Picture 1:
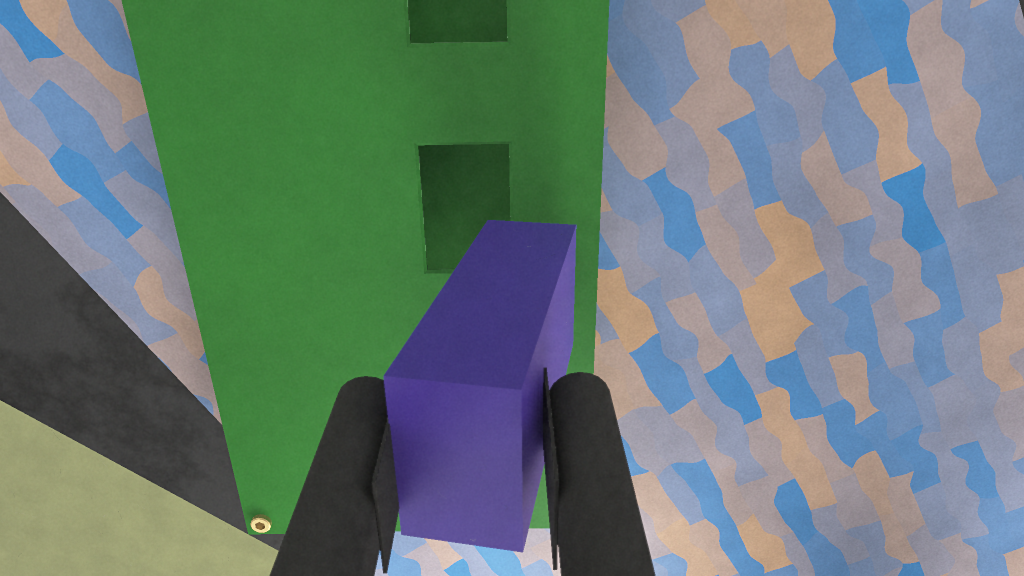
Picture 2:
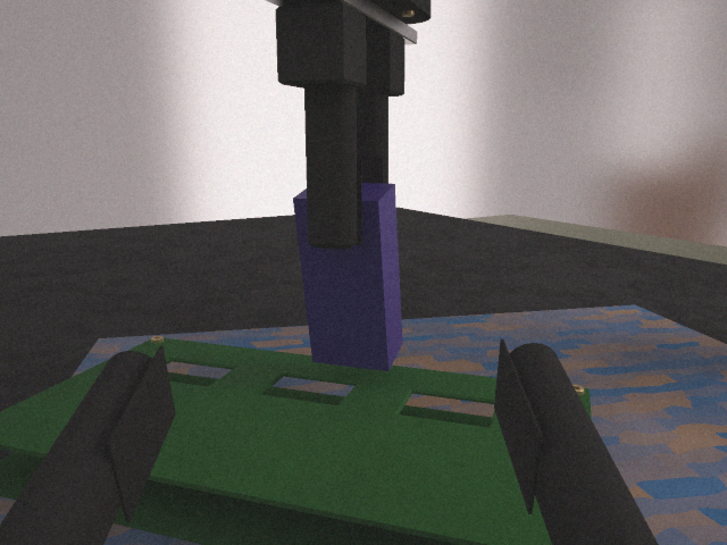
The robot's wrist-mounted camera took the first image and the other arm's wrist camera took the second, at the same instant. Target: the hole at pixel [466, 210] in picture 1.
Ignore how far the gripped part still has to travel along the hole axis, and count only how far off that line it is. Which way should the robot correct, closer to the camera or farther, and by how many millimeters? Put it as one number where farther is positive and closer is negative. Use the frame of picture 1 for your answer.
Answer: -16 mm
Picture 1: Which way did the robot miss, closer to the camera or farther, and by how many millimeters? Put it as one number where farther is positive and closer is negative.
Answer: +16 mm
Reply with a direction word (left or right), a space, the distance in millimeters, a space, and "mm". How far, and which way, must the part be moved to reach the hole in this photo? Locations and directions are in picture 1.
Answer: left 18 mm
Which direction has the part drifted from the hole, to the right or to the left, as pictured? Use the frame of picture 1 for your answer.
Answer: It has drifted to the right.
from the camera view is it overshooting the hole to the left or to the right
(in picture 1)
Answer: to the right
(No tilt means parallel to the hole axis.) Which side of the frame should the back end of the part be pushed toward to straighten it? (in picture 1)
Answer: Right
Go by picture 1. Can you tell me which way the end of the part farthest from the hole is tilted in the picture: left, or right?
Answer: Left
